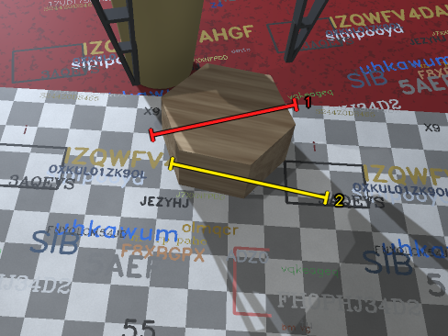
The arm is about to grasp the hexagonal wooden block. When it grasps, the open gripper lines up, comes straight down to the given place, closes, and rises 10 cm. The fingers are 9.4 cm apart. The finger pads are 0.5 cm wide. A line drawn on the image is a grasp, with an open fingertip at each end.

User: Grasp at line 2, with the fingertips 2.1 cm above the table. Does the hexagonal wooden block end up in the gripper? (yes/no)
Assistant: no
